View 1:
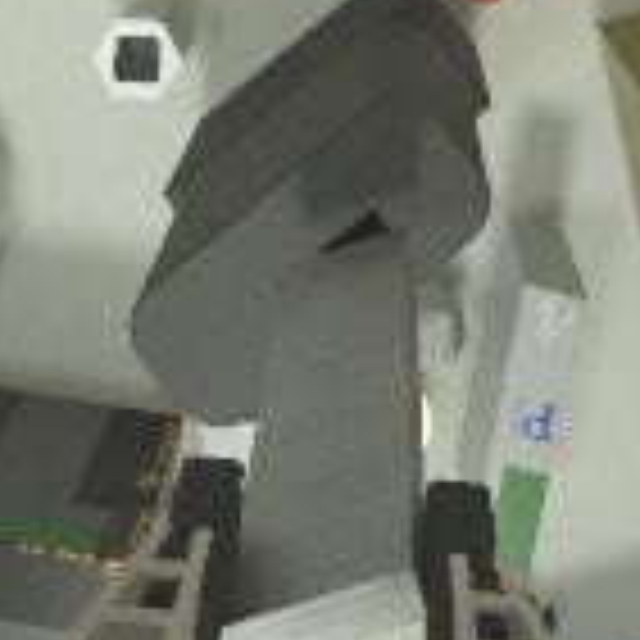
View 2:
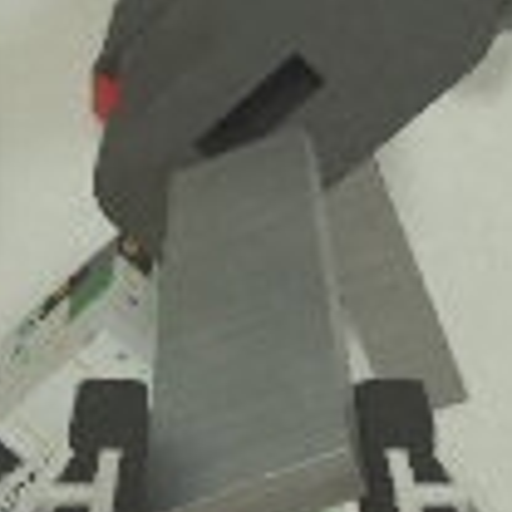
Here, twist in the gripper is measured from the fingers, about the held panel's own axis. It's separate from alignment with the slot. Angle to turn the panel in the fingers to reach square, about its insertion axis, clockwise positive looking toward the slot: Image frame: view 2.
+24°
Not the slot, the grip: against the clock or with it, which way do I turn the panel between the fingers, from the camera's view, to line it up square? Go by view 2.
with
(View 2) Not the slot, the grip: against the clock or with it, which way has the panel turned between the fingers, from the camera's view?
against
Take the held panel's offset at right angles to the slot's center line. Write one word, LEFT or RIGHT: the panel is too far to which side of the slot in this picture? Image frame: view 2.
LEFT
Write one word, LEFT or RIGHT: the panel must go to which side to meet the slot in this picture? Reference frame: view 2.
RIGHT
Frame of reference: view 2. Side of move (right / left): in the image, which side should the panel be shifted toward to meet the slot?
Right
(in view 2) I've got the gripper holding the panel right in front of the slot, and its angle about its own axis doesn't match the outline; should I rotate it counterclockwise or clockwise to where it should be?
Rotate it 20° counterclockwise.
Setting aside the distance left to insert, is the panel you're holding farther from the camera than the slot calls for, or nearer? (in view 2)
Farther
